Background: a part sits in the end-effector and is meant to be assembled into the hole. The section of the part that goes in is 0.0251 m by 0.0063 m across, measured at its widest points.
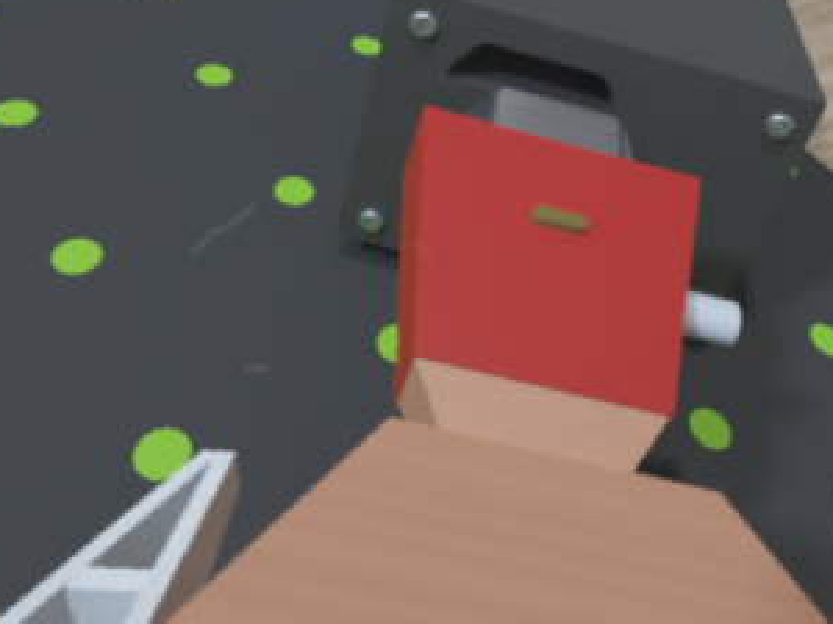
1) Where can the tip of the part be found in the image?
[554, 116]
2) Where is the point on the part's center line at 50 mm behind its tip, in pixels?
[526, 478]
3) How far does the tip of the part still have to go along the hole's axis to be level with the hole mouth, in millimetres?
8.3 mm
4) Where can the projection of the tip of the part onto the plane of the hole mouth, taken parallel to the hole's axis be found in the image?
[557, 84]
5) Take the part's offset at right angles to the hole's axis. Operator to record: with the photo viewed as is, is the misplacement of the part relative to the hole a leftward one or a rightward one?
Rightward
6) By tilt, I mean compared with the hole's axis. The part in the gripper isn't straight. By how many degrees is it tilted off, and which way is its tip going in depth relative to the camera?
8°, tip toward the camera
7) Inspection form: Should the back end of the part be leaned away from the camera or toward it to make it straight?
The back end should be leaned 8° toward the camera.
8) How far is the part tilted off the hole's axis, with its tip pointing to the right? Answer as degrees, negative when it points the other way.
-1
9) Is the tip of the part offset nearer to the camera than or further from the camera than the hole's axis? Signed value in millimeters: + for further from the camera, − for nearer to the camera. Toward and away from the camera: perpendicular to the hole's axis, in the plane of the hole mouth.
0.3
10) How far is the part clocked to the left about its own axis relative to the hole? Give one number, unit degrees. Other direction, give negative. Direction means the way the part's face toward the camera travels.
-1
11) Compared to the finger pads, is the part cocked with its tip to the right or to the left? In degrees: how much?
Right, 2°
